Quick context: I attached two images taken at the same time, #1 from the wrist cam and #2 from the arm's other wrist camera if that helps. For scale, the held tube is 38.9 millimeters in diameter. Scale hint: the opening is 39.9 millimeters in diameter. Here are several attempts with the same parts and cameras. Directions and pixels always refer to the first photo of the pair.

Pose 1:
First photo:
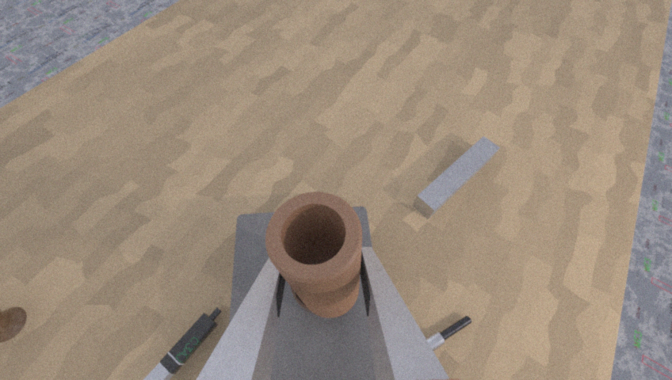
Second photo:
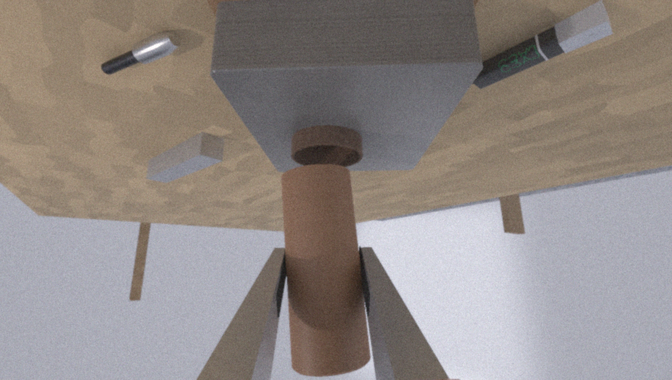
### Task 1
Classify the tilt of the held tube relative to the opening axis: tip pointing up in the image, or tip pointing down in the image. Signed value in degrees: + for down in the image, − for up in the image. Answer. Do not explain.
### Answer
0
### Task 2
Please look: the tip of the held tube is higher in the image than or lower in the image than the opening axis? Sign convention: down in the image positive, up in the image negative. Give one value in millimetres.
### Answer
+7.4
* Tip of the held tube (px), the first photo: (329, 286)
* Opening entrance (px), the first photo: (320, 280)
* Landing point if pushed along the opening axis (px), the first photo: (329, 291)
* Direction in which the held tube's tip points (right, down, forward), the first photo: [0.05, 0.49, 0.87]

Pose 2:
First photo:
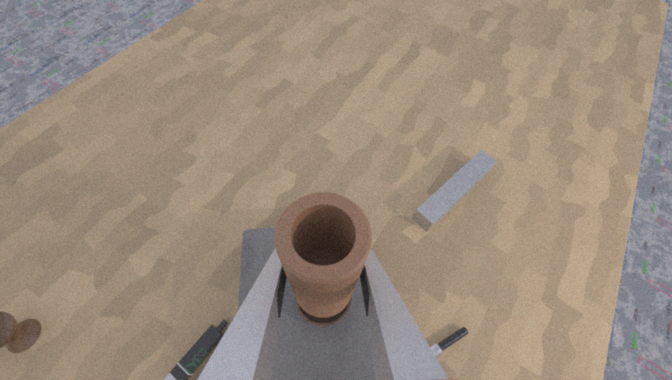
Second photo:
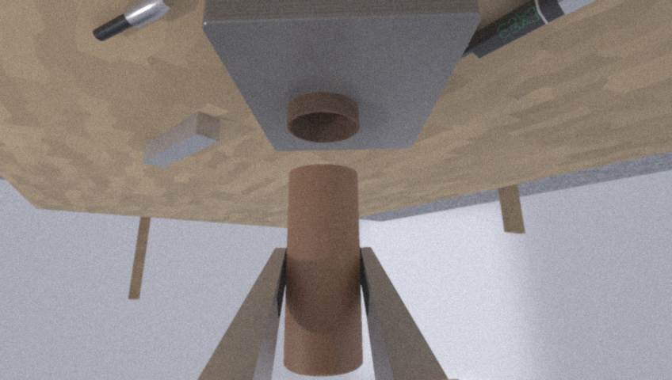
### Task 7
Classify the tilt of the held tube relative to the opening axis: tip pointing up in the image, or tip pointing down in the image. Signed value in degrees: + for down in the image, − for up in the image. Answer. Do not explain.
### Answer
0
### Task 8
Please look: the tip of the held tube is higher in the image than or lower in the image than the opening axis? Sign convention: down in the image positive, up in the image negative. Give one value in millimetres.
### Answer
0.0
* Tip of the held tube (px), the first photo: (323, 286)
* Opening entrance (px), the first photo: (323, 294)
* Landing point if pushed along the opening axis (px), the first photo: (323, 294)
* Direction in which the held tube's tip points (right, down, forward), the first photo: [-0.04, 0.49, 0.87]

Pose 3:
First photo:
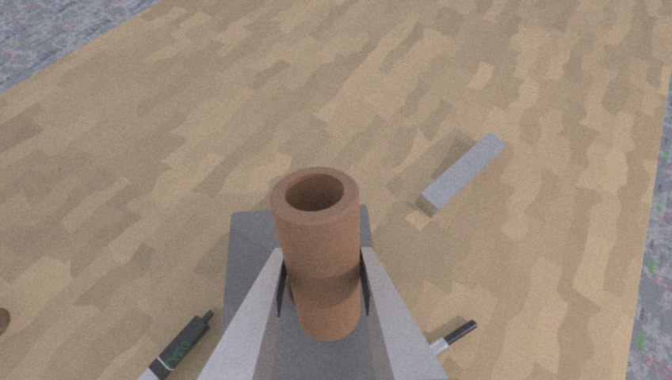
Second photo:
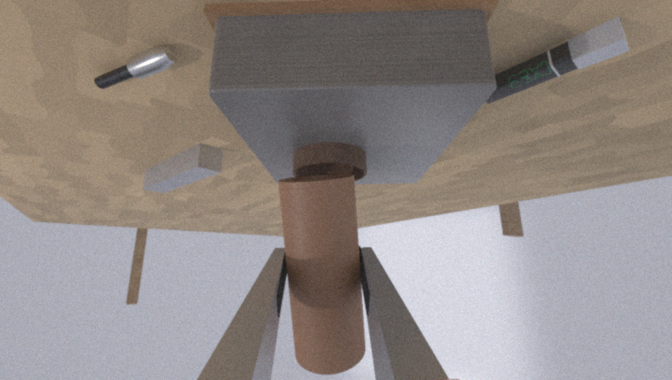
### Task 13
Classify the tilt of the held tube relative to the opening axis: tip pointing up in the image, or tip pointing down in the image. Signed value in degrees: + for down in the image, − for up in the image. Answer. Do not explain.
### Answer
+22
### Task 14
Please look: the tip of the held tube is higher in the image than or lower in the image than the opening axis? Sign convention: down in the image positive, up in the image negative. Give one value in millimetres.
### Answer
+18.9
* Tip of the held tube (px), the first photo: (329, 310)
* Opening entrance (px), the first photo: (317, 282)
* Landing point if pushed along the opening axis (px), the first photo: (329, 311)
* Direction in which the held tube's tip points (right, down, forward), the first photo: [0.05, 0.77, 0.63]

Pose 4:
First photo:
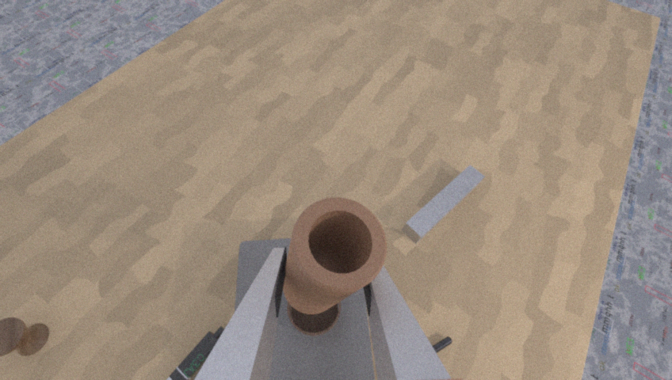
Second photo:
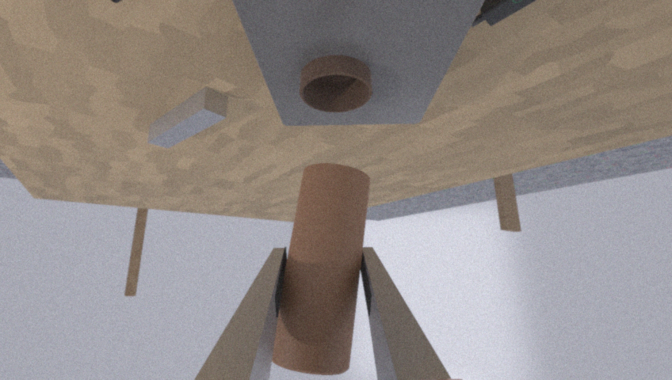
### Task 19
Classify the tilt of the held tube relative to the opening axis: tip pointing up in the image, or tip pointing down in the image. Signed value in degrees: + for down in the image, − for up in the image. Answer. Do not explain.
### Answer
-3
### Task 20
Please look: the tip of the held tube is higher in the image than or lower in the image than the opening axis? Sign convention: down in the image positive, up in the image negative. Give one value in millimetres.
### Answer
-6.6
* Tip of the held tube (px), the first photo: (312, 283)
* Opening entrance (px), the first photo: (314, 305)
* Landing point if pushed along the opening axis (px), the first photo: (313, 296)
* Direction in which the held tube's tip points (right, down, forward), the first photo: [-0.19, 0.44, 0.88]

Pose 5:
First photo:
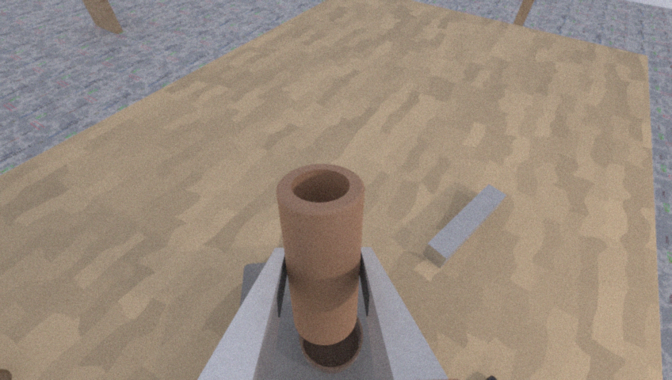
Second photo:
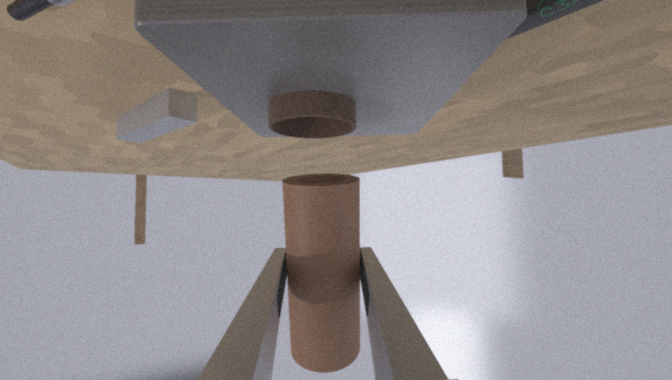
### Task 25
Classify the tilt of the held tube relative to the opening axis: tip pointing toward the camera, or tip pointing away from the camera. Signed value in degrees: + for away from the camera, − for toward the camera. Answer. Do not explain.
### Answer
-15
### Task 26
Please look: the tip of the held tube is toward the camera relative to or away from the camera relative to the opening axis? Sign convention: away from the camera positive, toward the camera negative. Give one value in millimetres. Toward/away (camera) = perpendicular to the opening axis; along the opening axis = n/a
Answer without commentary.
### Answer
+4.6
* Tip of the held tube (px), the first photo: (325, 314)
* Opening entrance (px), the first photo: (331, 333)
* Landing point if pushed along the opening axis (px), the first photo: (325, 326)
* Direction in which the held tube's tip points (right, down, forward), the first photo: [0.00, 0.82, 0.57]

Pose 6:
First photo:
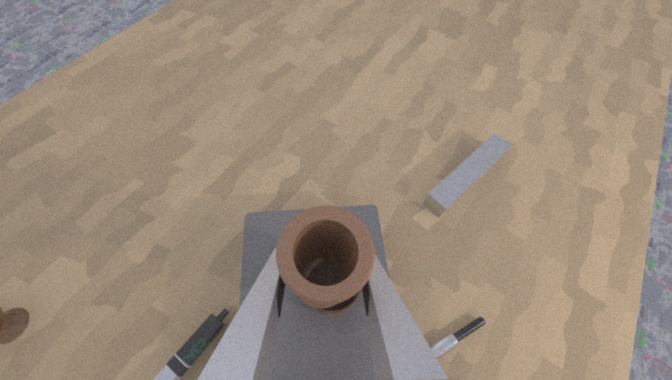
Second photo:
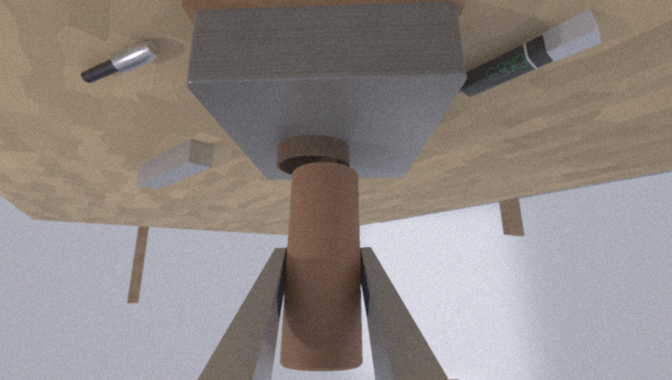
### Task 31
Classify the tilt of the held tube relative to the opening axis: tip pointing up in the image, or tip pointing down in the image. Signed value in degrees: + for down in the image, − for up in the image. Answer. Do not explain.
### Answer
-8
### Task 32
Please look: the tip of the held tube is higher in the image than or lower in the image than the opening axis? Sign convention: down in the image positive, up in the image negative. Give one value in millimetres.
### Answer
-0.5
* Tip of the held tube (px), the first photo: (321, 277)
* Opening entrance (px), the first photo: (331, 280)
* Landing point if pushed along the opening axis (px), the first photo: (321, 279)
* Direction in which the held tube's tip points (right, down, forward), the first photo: [-0.06, 0.37, 0.93]
